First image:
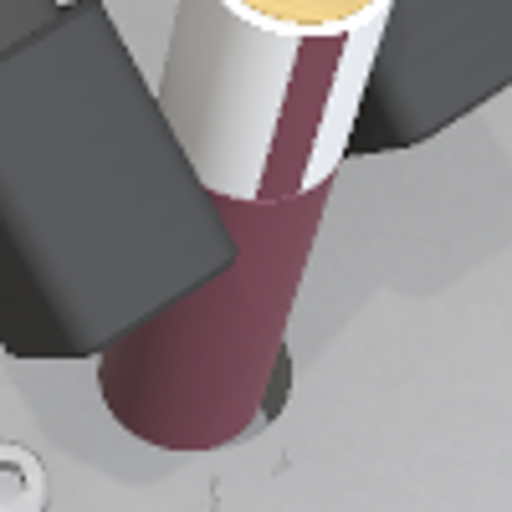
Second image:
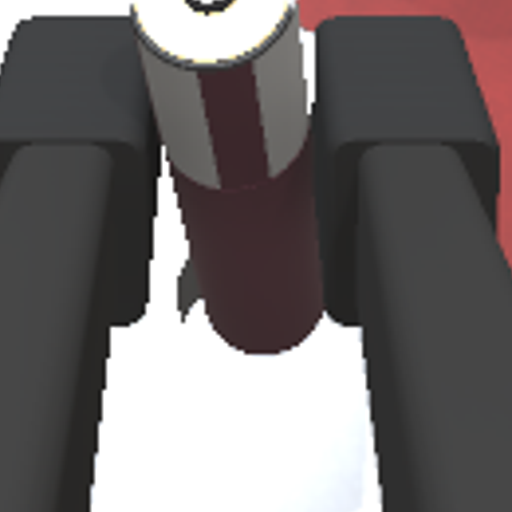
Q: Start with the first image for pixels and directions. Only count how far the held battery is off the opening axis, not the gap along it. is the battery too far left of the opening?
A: yes

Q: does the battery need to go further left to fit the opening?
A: no

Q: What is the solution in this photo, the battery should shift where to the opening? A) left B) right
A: B

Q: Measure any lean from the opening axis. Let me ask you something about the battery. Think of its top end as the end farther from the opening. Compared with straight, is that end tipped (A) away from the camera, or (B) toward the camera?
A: A

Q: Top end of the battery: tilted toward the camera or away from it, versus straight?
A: Away

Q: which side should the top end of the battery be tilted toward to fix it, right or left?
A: left

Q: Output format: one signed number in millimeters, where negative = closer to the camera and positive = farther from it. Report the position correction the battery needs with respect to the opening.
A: 1.2
